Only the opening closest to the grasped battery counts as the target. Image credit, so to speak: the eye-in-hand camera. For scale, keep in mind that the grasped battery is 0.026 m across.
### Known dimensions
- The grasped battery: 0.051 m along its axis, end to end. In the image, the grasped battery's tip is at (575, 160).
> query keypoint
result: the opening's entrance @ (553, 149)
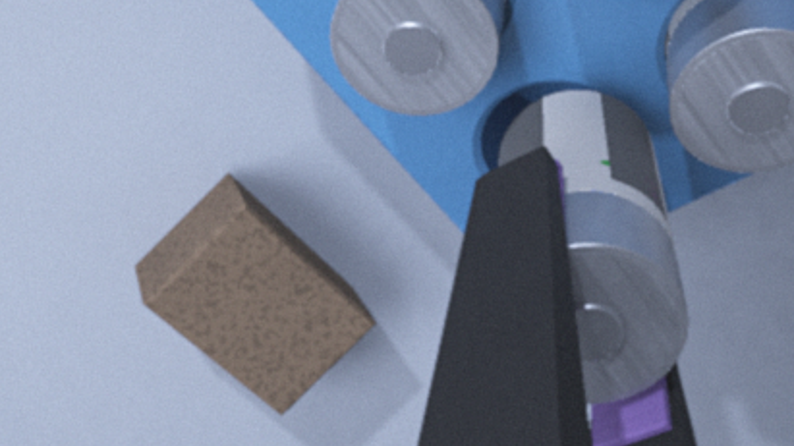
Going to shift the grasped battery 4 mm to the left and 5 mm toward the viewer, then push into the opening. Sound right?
No. That move goes the wrong way. Swing the grasped battery's rear end 3° to the left and 10° away from the viewer, pivoting on its tip. Shift the grasped battery 4 mm to the left and 5 mm away from the viewer. Then guide it straight in.
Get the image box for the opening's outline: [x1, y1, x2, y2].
[479, 87, 628, 207]
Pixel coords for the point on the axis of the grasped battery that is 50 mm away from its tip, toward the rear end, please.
(588, 329)
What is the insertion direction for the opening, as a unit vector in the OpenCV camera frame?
[0.14, -0.68, 0.72]
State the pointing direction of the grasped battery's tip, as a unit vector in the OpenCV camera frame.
[0.10, -0.54, 0.84]
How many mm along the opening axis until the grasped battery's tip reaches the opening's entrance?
9 mm
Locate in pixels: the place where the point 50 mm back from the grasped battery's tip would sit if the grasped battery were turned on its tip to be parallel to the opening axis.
(566, 378)
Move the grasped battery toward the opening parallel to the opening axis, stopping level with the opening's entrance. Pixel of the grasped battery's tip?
(577, 128)
